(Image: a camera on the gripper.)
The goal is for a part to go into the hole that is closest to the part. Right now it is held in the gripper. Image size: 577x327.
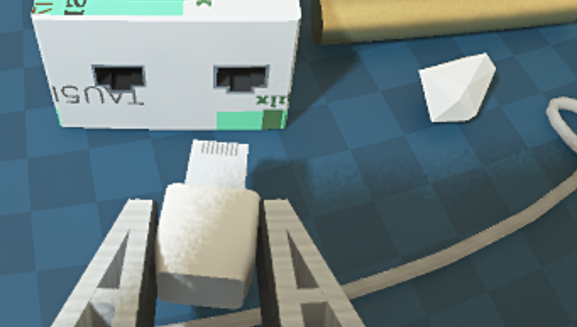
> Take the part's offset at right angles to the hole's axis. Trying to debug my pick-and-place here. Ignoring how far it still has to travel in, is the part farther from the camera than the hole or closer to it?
Closer

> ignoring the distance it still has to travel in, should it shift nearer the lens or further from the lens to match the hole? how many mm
further from the lens, 6 mm

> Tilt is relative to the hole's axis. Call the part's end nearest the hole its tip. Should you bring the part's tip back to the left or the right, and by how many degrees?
The left, 6°

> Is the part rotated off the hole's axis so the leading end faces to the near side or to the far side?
Far side
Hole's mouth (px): [241, 76]
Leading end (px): [220, 152]
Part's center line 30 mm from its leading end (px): [203, 267]
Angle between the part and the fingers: 17°
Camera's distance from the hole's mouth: 15.6 cm
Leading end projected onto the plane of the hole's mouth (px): [219, 60]
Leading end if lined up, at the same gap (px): [245, 167]
